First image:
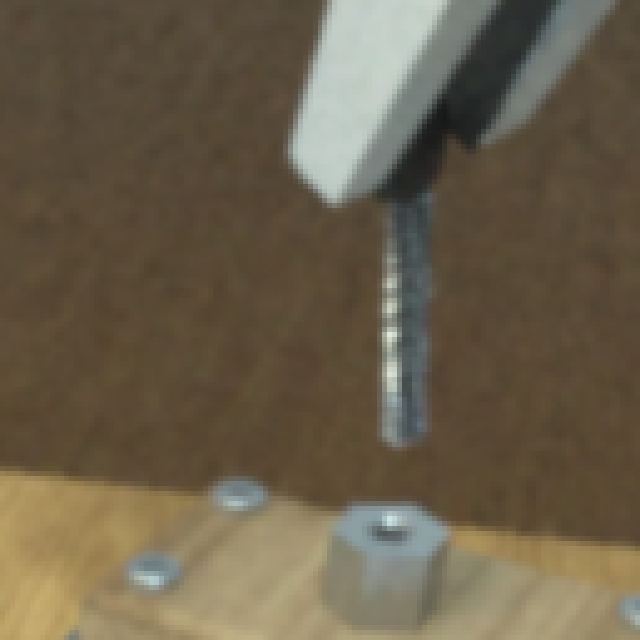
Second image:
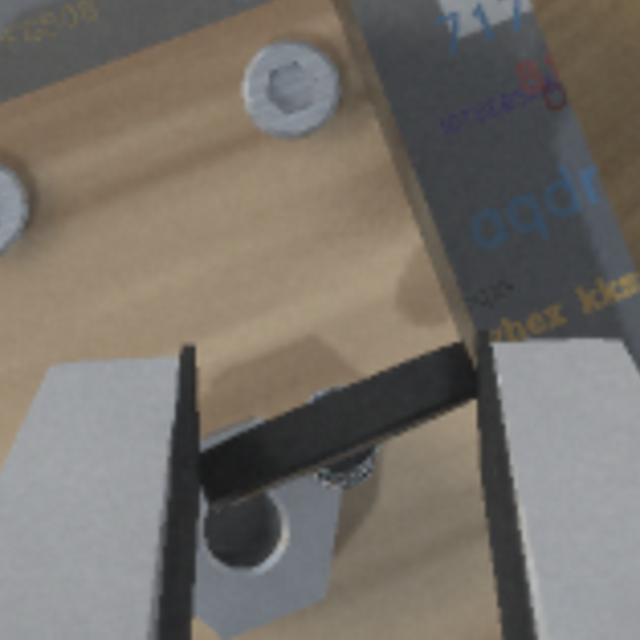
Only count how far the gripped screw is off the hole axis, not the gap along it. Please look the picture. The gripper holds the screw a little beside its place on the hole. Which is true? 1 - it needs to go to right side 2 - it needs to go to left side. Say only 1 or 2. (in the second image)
2

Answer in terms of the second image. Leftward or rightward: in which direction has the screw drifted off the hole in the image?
Rightward

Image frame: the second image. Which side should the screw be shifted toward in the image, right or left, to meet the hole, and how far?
Left, 4.6 mm

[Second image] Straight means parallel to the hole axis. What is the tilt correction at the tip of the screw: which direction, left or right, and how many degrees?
Left, 5°

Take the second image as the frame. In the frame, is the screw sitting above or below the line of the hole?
Above

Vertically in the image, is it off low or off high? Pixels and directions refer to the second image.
High

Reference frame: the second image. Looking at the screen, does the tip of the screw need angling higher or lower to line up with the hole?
Higher

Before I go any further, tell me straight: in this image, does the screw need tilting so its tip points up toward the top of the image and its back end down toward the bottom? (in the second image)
Yes
